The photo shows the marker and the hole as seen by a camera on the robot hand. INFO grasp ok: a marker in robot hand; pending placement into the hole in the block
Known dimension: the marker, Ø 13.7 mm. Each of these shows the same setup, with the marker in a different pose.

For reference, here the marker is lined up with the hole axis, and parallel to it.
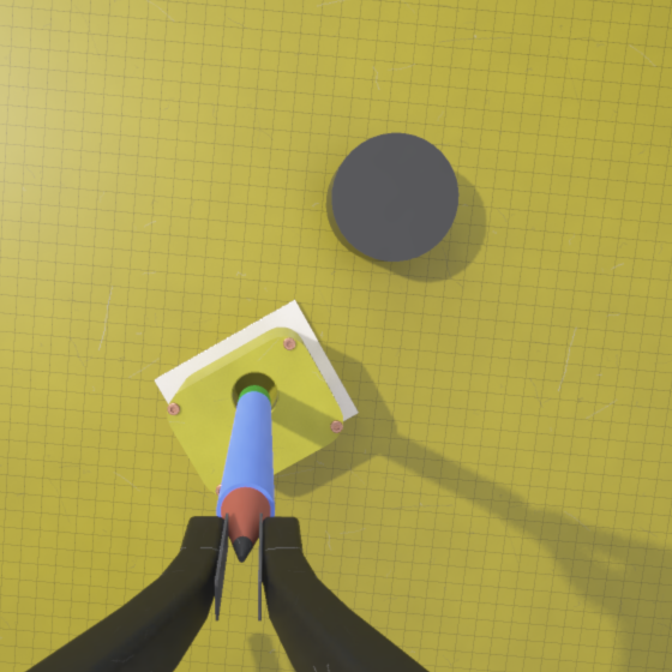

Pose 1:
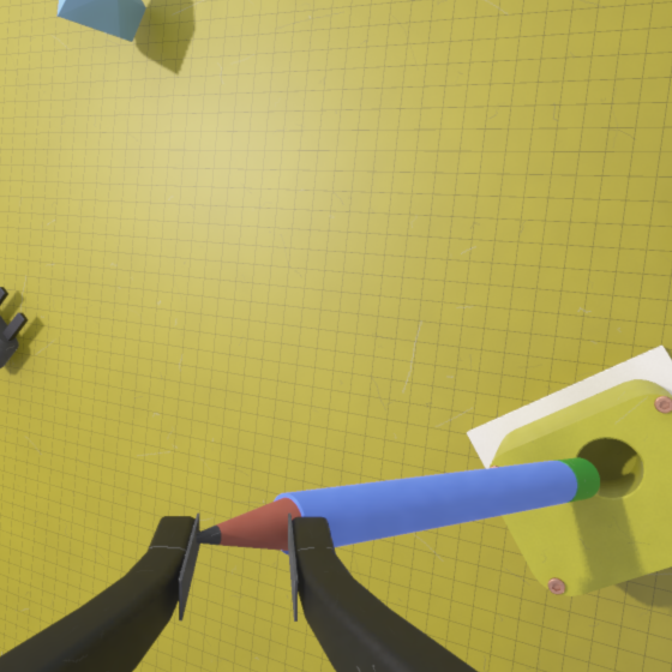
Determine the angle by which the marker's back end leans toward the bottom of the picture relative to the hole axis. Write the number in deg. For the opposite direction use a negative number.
-4

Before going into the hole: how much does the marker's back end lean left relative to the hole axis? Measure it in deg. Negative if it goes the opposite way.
30
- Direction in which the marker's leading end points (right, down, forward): [0.82, 0.05, 0.57]

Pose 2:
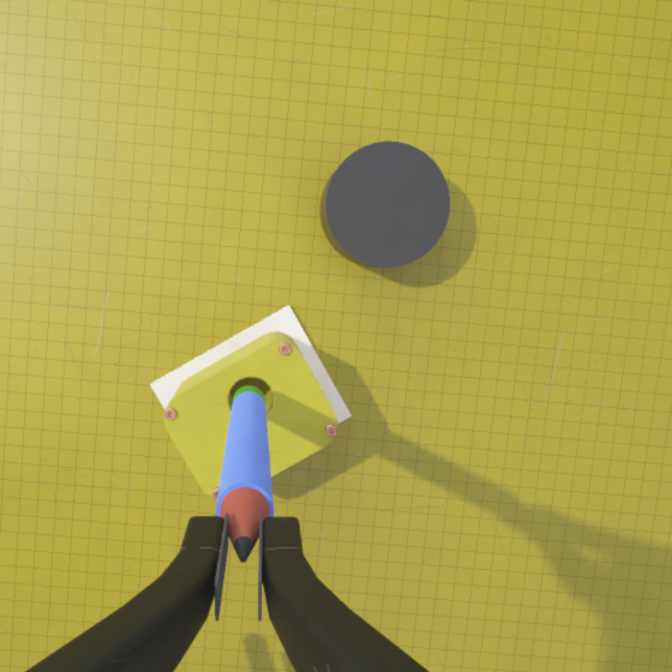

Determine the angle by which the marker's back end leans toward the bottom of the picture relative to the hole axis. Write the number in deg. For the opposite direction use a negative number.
0

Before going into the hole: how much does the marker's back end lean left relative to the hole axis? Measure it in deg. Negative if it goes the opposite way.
0
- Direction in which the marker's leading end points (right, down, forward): [-0.02, -0.09, 1.00]

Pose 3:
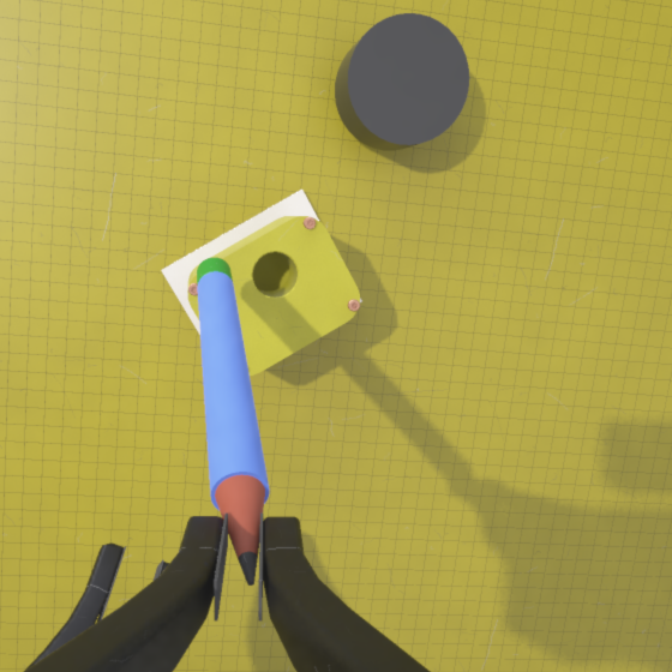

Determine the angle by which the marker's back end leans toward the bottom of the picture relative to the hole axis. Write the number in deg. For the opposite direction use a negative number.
20

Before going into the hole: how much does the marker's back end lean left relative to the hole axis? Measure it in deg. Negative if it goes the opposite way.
-1
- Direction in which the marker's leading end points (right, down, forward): [-0.12, -0.49, 0.86]

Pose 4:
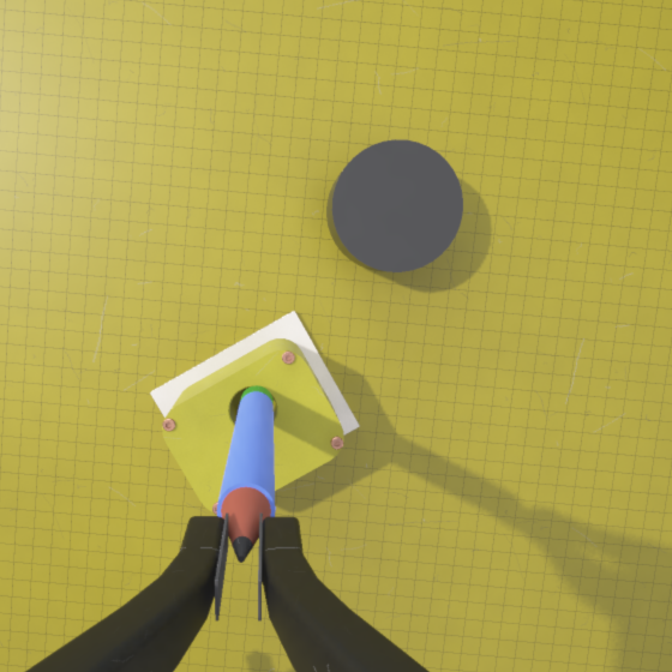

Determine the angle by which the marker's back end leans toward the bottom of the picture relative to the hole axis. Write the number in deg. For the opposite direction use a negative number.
0

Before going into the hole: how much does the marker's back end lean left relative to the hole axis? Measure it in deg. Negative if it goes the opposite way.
0
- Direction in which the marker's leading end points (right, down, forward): [0.01, -0.09, 1.00]

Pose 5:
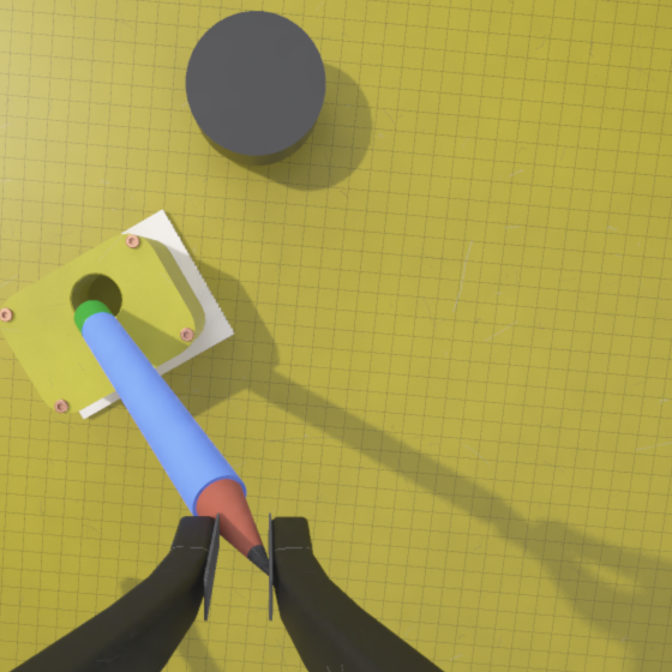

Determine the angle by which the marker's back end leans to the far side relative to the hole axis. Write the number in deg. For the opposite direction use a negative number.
-24

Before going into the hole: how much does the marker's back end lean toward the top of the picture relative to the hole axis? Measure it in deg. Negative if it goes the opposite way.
-22
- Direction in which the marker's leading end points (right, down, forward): [-0.46, -0.36, 0.81]

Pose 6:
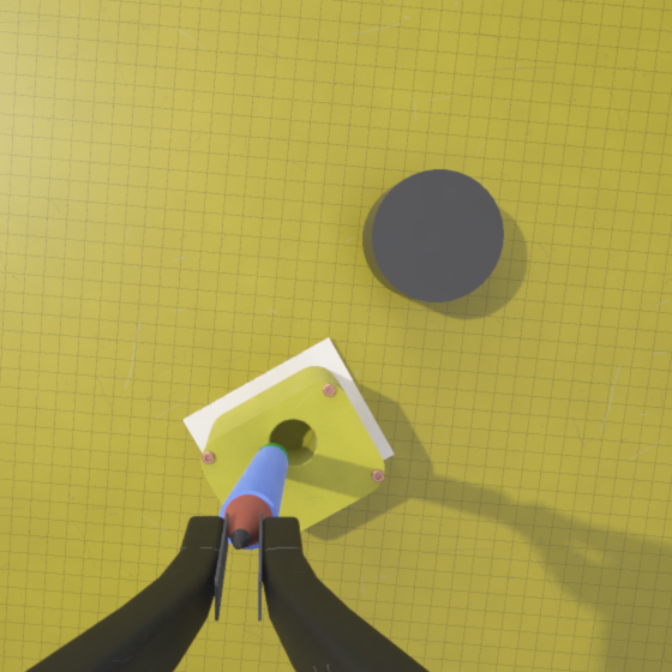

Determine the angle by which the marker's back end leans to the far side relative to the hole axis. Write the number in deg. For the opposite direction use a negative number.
-11

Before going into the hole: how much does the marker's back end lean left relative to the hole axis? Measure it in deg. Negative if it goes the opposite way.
2
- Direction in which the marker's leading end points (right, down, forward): [0.06, 0.09, 0.99]
